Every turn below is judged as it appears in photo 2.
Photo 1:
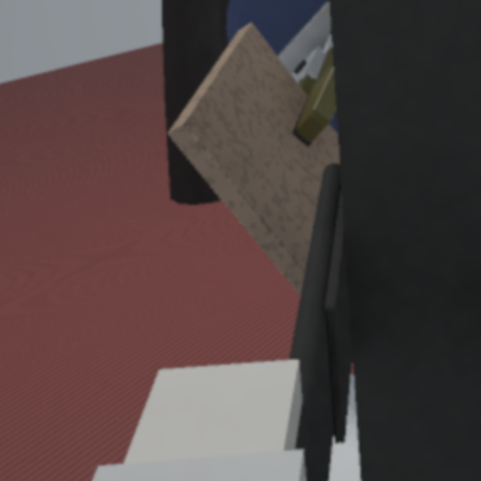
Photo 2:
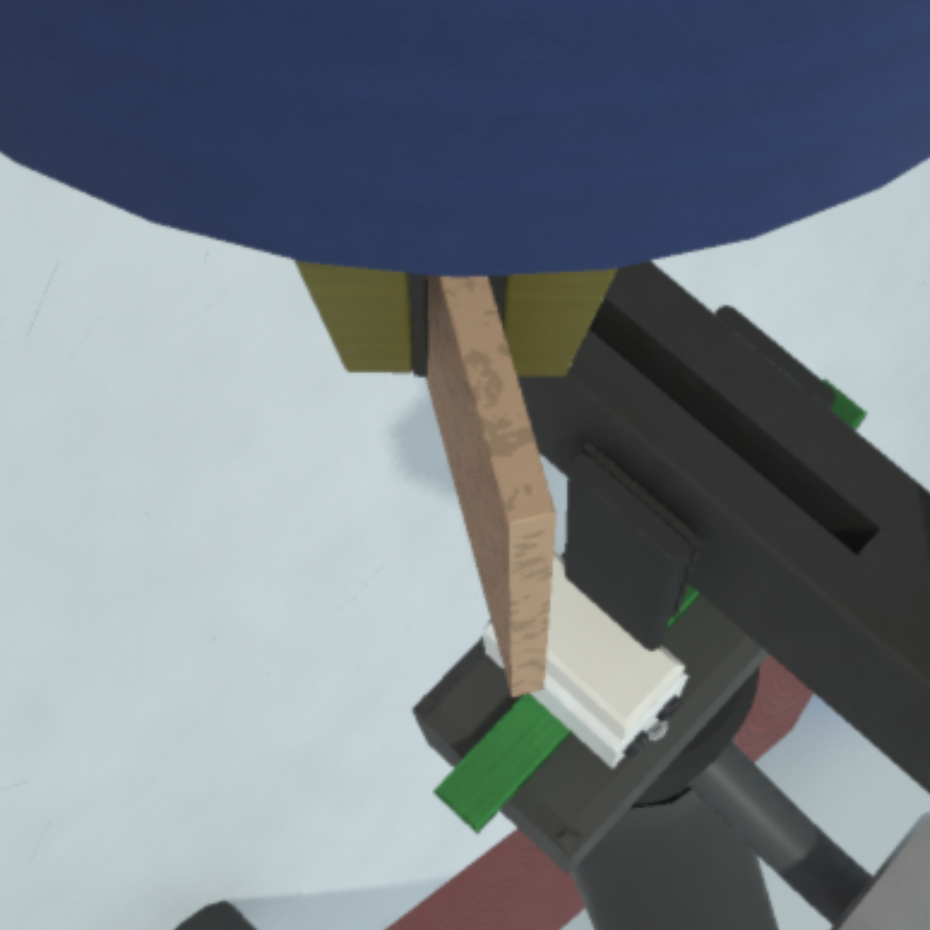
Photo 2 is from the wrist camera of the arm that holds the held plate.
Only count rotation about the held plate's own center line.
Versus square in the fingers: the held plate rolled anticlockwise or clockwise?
Anticlockwise

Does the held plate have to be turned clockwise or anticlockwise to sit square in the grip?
Clockwise
